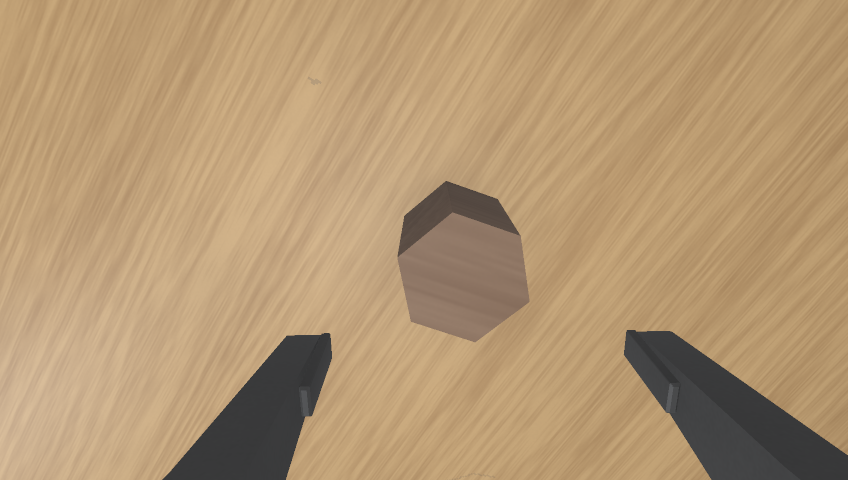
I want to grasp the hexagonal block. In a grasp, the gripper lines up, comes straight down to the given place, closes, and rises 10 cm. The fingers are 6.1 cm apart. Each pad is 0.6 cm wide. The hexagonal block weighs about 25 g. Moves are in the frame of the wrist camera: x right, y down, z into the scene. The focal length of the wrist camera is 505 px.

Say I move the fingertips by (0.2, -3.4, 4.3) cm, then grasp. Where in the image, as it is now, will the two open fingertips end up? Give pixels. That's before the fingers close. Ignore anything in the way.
(364, 197) and (573, 195)

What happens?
It slips out as the fingers close.

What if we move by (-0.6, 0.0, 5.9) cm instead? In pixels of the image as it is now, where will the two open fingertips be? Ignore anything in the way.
(345, 307) and (533, 305)

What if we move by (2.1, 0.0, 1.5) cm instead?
(430, 331) and (686, 328)

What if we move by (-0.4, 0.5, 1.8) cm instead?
(329, 349) and (579, 346)

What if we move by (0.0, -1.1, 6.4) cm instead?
(366, 272) and (548, 270)
